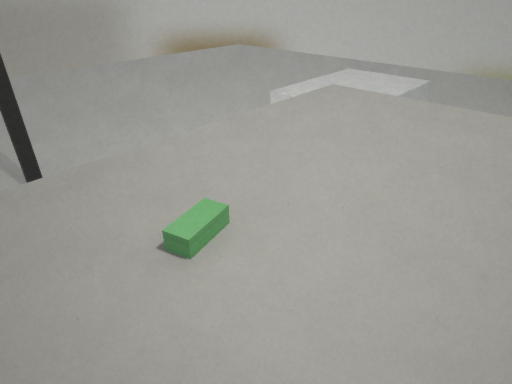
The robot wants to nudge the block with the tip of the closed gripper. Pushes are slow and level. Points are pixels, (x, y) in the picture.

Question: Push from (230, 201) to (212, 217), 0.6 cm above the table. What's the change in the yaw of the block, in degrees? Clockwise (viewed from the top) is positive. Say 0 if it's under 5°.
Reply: 0
